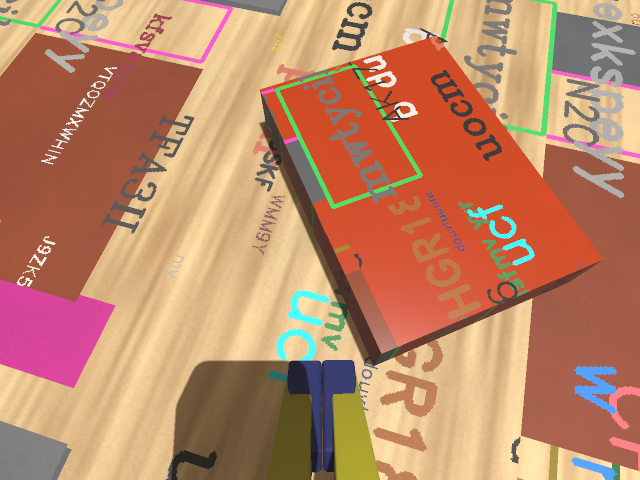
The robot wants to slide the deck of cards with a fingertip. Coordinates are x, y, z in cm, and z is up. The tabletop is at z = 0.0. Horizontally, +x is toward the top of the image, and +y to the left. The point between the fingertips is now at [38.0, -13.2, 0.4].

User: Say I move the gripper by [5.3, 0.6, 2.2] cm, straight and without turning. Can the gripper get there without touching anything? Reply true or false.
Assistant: false

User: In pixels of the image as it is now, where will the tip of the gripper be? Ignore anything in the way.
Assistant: [298, 160]

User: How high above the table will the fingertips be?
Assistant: 2.6 cm
